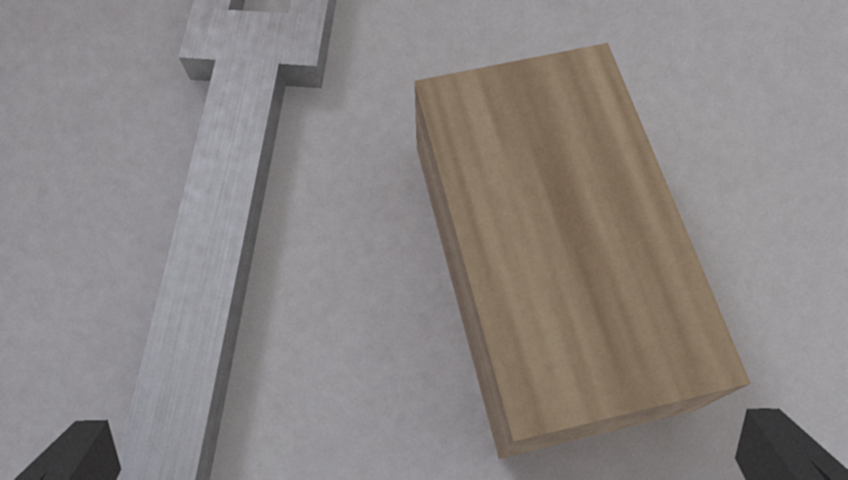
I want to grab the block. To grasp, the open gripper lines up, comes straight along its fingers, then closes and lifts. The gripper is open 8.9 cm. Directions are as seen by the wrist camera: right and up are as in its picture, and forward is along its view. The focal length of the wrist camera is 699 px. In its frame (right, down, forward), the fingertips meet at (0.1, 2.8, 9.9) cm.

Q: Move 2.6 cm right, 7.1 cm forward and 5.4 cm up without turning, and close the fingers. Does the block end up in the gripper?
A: No

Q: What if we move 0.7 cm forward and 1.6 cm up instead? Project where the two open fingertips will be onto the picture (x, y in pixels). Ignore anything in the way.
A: (134, 324) and (720, 314)

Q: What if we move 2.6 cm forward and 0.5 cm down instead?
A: (178, 428) and (674, 419)
